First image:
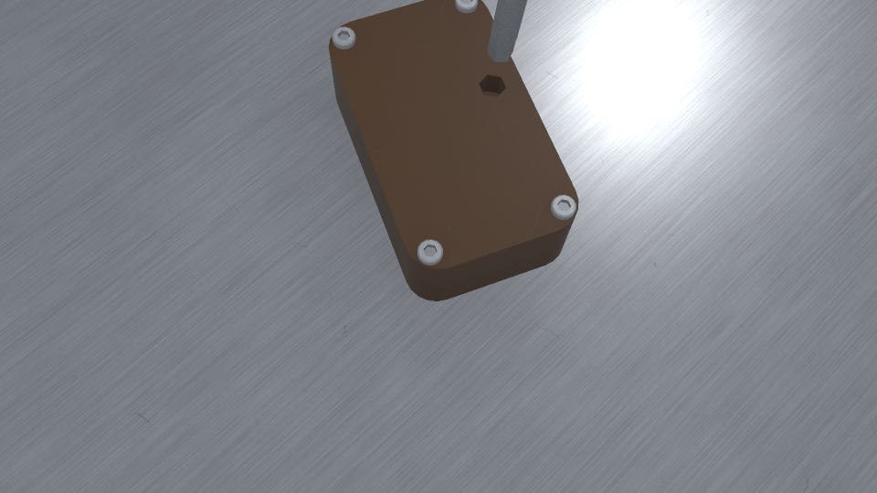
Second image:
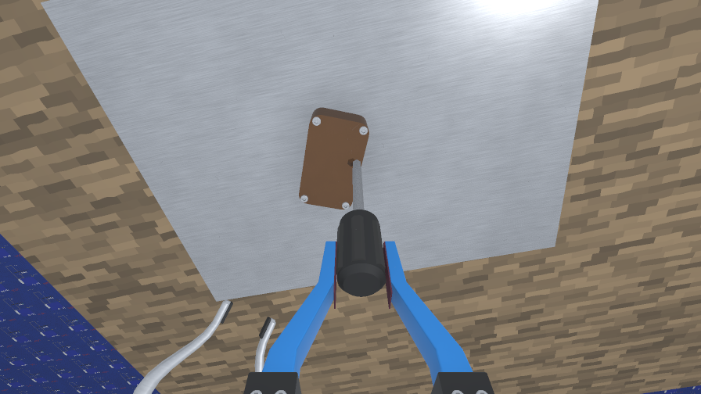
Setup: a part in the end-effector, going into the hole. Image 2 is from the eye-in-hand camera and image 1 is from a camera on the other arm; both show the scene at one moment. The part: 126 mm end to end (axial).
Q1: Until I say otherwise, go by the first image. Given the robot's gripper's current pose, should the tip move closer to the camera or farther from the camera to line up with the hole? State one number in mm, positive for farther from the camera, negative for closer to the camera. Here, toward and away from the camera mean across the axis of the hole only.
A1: -4.9
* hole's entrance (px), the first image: (492, 85)
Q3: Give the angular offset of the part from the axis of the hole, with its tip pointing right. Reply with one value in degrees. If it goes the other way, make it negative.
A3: -2
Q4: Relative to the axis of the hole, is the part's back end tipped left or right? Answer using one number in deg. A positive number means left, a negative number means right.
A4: -2
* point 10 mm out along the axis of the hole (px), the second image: (352, 167)
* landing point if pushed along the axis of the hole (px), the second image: (356, 158)
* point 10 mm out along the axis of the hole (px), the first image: (495, 65)
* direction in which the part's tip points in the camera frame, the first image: [-0.05, 0.30, 0.95]
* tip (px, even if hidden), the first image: (499, 52)
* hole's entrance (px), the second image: (351, 162)
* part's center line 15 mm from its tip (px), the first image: (506, 23)
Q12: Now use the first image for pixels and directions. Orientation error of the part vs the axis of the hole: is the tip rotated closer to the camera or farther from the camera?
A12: farther
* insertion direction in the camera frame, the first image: [-0.03, 0.39, 0.92]
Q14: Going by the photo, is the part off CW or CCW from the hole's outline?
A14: It's off 12° CCW.
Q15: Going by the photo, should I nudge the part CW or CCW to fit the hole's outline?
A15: Nudge it 12° CW.
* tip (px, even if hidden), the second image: (356, 163)
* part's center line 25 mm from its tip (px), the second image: (357, 178)
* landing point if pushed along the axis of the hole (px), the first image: (496, 71)
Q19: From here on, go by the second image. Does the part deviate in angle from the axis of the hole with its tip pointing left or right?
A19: right
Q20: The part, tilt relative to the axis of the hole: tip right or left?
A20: right
